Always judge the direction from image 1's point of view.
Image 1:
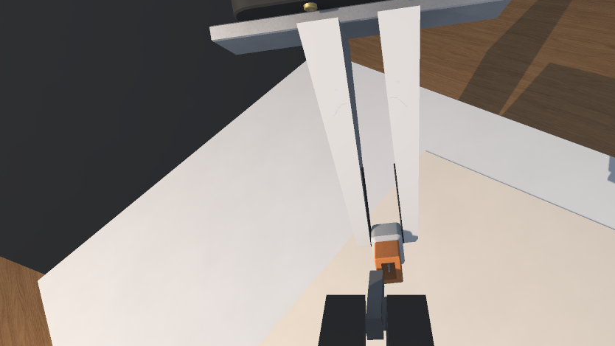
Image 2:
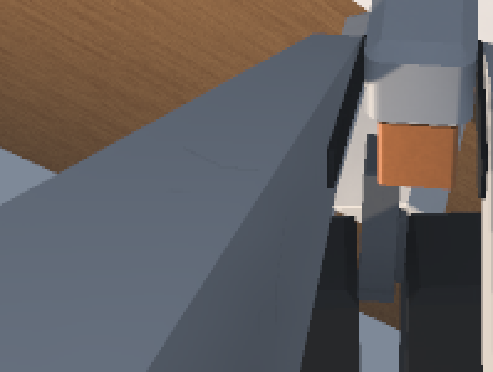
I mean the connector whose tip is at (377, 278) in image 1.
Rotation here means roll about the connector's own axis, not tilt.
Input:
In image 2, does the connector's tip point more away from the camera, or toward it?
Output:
toward
